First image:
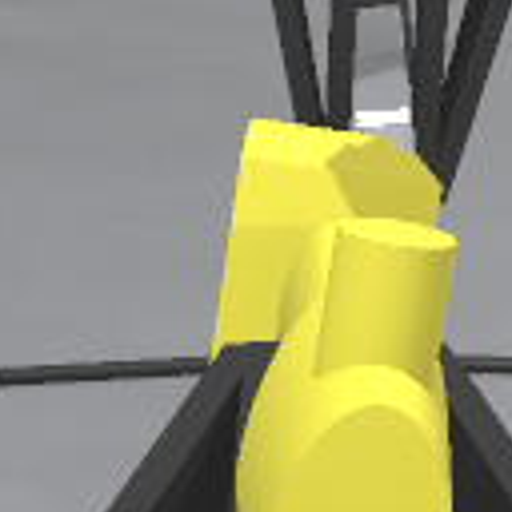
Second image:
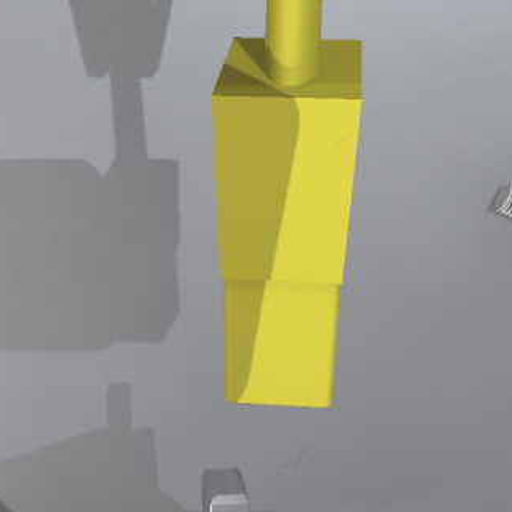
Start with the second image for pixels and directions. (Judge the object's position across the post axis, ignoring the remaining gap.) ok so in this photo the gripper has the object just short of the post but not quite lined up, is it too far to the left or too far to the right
too far to the right
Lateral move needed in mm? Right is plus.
-5.4 mm
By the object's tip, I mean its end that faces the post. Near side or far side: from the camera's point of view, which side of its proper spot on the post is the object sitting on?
Far side
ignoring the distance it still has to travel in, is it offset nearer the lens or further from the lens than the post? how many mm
further from the lens, 0.7 mm
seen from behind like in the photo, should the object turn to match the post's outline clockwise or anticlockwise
anticlockwise
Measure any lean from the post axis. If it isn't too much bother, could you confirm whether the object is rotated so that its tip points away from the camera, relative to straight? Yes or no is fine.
Yes
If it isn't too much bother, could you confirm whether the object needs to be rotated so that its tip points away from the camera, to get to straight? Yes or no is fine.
No
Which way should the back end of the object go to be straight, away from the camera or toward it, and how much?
Away from the camera, 9 degrees.
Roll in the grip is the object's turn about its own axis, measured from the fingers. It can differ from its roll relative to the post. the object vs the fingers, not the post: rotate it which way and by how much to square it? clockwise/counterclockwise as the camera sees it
counterclockwise, 9°
